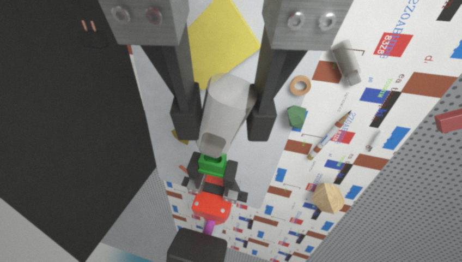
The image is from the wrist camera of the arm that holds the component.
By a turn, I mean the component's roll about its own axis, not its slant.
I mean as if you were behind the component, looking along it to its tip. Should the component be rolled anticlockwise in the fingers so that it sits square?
Yes
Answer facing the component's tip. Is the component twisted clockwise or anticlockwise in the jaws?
Anticlockwise
